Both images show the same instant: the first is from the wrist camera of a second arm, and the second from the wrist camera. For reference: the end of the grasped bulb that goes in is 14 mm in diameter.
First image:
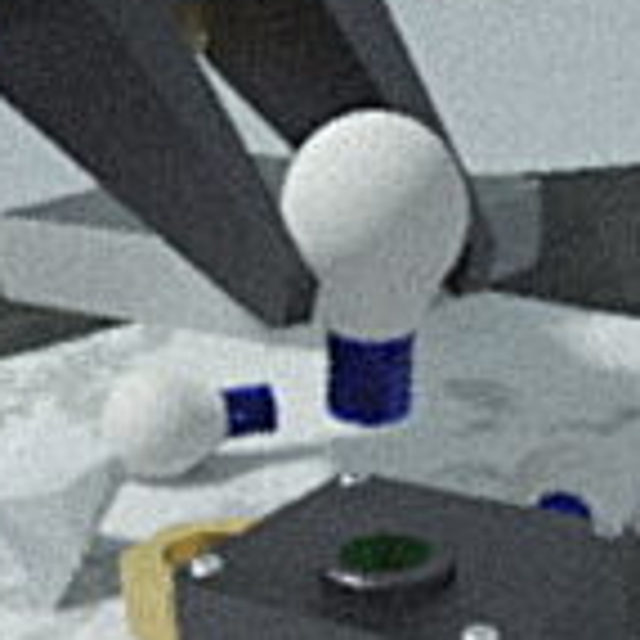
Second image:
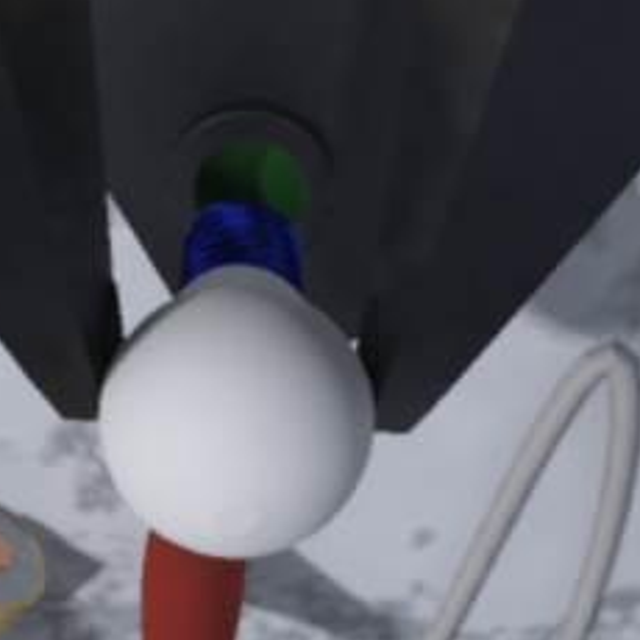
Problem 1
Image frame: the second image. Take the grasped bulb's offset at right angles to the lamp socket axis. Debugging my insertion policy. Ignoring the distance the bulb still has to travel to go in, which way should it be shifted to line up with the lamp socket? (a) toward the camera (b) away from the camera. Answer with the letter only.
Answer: b
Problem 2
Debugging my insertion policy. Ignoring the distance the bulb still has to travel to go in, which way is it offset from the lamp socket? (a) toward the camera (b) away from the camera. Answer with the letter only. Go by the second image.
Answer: a
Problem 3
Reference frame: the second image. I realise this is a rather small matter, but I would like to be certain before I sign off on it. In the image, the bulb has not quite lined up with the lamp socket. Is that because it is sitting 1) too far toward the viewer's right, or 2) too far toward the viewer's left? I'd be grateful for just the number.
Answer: 2
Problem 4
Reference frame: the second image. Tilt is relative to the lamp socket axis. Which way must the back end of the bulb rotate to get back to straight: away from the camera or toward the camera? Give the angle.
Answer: Toward the camera, 6°
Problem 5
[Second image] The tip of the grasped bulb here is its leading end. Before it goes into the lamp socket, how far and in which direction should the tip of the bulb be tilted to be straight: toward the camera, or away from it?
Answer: 6° away from the camera
